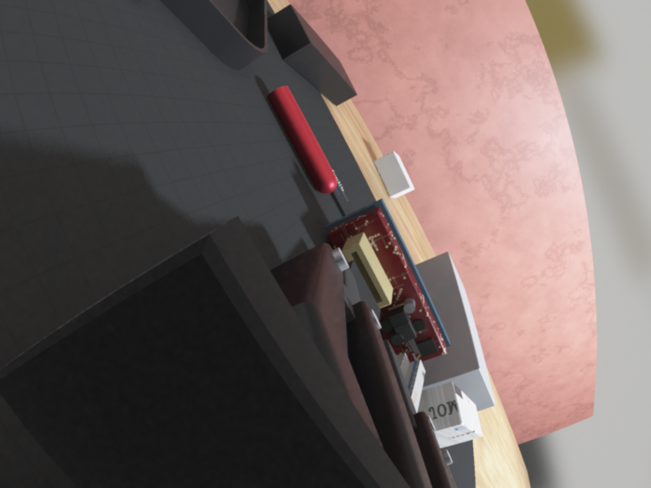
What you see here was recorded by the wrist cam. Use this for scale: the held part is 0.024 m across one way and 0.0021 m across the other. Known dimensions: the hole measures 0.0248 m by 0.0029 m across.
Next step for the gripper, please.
It's lined up and straight, so slide it straight in.
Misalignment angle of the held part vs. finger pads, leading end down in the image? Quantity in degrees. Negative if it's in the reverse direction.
-1
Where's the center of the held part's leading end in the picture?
(365, 286)
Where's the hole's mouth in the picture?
(366, 278)
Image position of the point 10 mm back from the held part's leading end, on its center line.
(361, 298)
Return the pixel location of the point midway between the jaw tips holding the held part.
(355, 319)
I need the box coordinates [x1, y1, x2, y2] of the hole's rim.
[350, 251, 382, 303]
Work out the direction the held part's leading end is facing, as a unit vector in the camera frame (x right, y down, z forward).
[0.22, -0.34, 0.91]
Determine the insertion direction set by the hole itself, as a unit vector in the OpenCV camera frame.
[0.22, -0.34, 0.91]
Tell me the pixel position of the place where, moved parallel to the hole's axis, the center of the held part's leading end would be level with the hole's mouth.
(367, 278)
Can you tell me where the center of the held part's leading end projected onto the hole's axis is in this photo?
(364, 286)
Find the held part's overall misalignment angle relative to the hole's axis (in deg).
0°
